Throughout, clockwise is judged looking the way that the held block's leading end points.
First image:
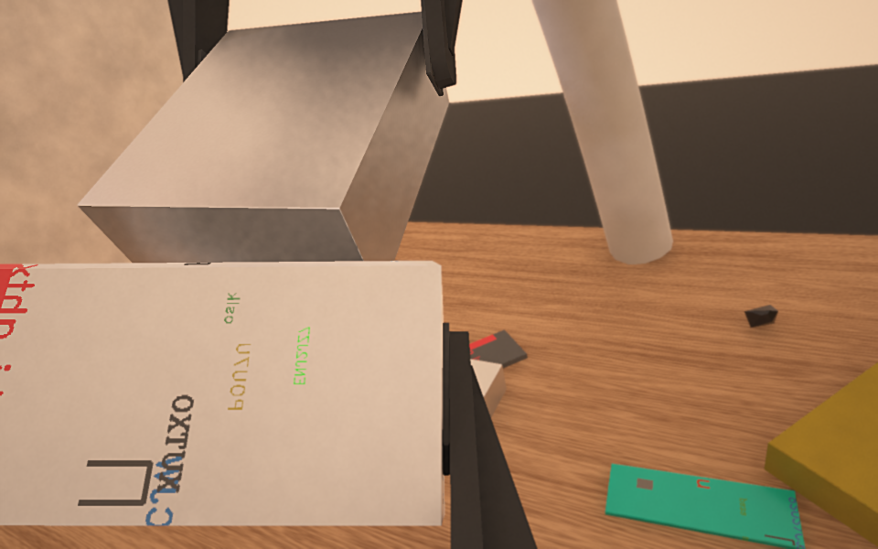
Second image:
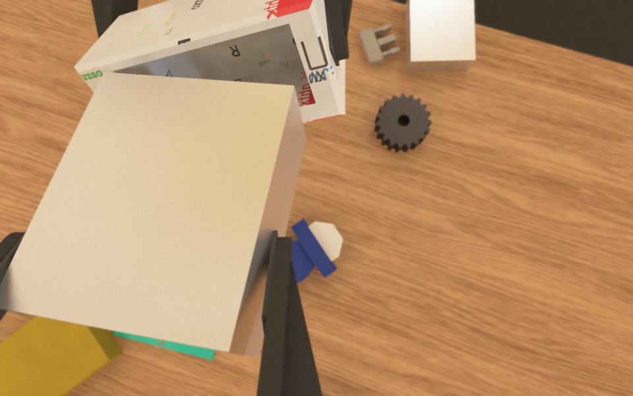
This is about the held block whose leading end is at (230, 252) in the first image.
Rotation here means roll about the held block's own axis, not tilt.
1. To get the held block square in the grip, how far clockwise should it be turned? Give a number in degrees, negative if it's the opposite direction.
7
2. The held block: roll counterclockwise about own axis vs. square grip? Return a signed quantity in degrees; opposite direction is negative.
7
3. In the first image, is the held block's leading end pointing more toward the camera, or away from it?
toward
